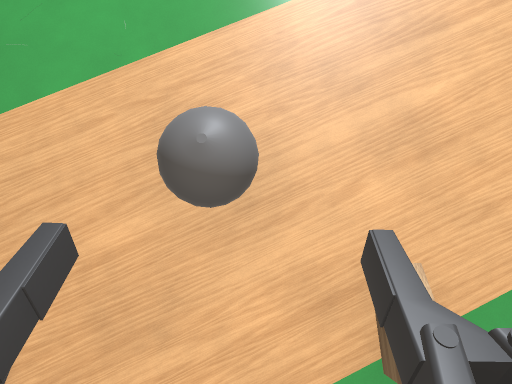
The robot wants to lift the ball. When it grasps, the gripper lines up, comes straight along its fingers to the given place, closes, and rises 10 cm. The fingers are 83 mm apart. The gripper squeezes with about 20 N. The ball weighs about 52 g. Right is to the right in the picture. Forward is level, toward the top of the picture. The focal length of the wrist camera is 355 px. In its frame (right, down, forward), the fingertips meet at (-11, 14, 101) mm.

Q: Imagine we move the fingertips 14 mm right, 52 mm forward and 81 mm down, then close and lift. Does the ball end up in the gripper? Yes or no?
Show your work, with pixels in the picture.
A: Open fingertips: (183, 159) and (337, 162)
Their height above the table: 30 mm
Way in: a finger hits the ball at (175, 179).
Answer: No

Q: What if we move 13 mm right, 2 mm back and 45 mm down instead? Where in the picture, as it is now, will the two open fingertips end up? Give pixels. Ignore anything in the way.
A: (159, 257) and (363, 261)

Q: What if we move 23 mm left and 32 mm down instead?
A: (52, 249) and (275, 254)

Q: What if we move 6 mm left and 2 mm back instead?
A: (52, 245) and (345, 251)
